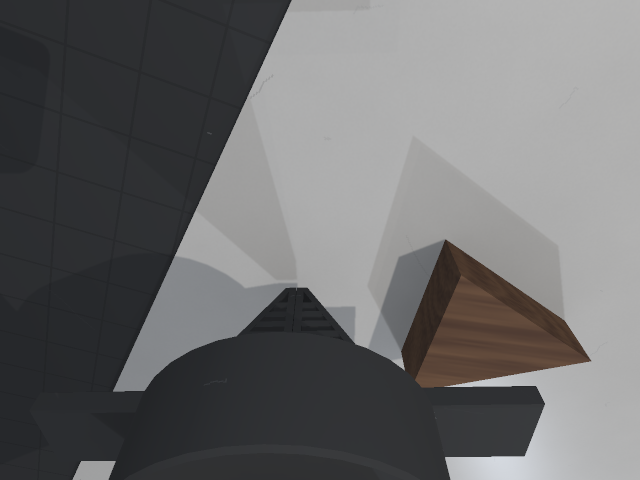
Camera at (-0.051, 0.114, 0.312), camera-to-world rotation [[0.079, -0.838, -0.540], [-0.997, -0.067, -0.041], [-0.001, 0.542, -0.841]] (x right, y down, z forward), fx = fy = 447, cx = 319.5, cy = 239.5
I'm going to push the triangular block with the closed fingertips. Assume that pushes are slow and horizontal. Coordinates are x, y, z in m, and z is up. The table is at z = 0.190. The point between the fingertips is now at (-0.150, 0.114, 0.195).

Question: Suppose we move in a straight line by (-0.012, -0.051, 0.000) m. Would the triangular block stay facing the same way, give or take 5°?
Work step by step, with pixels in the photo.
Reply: The push goes from (297, 296) to (437, 331).
In the photo, it goes mostly right.
The center of mass is at (478, 326). Projected to the push's height, it's at (473, 315).
The push's line passes below the center of mass.
Pushing right, below the center of mass, turns it counterclockwise.
Answer: No.

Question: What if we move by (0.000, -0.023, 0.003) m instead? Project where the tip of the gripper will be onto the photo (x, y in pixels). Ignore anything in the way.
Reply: (365, 306)
